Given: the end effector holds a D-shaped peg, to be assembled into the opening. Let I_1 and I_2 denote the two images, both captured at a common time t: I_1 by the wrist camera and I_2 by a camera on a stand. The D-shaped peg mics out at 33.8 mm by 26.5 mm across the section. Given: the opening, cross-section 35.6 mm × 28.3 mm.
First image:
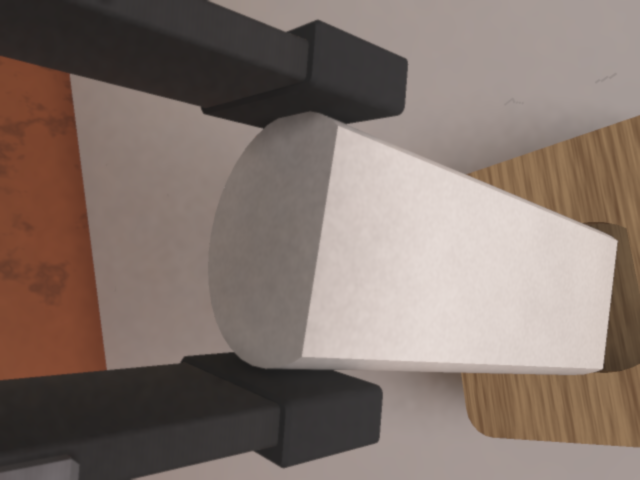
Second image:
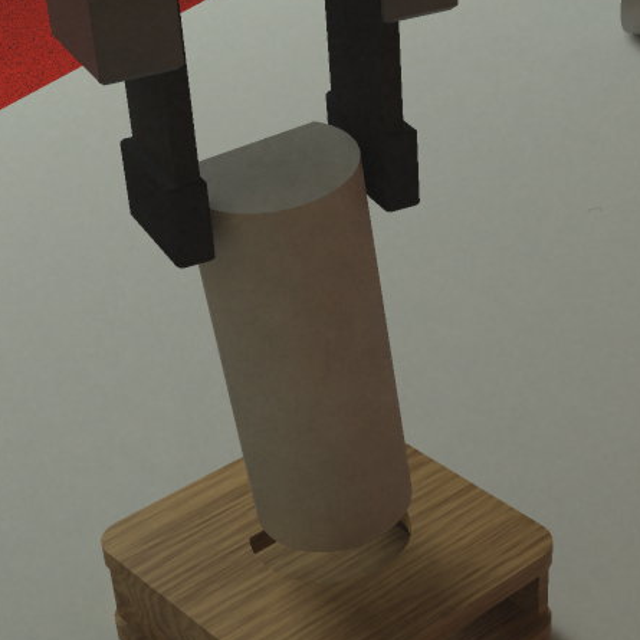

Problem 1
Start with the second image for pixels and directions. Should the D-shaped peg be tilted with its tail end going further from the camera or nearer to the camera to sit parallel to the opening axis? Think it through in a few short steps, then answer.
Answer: Leading end at (334, 498)
50 mm back along its center line: (297, 308)
If it were straight, that would be at (318, 297)
The difference has a component of 8.5 px nearer to the camera
At about 2.55 px/mm, that's 8.5 / 2.55 = 3.3 mm
Its tail end leans asin(3.3 / 50) = 4° that way, so its leading end points further from the camera
Answer: further
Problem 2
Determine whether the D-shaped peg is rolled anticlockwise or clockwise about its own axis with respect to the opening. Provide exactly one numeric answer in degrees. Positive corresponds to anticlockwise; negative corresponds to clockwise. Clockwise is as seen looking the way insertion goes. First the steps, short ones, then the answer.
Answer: Across its leading end, its midline runs from (263, 529) to (402, 468)
Matched to the opening, that would run from (273, 539) to (391, 459)
So it's rolled about 14° clockwise
Answer: -14
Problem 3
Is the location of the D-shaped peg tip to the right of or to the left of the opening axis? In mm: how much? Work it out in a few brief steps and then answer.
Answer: Leading end at (334, 498), opening at (330, 530)
Gap along the axis ≈ 9.6 mm
Pushed straight in, it lands at (336, 533)
Its miss has a component of 5.9 px to the right
Scale that way ≈ 4.59 px/mm
Offset = 5.9 / 4.59 = 1.3 mm
Answer: right, 1.3 mm
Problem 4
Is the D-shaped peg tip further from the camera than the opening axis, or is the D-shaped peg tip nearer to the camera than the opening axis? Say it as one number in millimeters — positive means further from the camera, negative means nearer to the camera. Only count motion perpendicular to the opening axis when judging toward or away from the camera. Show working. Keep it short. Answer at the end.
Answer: The second image: leading end at (334, 498), opening at (330, 530)
The first image: leading end at (565, 298), opening at (591, 296)
Let g be the gap along the axis, d the offset away from the second image's camera, and s the offset to the right in the second image
s ≈ 1.3 mm
In the second image it looks 6.8 mm out along the axis: 0.79 g + 0.61 d = 6.8
In the first image it looks 5.2 mm out along the axis: 0.37 g - 0.8 d + 0.47 s = 5.2
Solving: g = 9.6 mm, d = -1.3 mm
Answer: -1.3
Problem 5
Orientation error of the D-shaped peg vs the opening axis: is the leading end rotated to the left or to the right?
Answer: right
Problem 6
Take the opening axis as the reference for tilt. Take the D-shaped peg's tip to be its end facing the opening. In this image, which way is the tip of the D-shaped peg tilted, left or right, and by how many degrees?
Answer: Right, 5 degrees
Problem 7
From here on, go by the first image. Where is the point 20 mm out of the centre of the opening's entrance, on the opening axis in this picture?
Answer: (552, 296)
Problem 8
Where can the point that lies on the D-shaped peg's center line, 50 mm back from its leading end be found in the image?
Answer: (428, 269)
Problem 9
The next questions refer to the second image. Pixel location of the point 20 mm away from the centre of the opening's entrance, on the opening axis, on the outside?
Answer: (324, 456)
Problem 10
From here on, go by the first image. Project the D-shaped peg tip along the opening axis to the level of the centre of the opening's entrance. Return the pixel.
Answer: (583, 298)
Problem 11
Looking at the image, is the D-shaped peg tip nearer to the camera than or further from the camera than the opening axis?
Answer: further
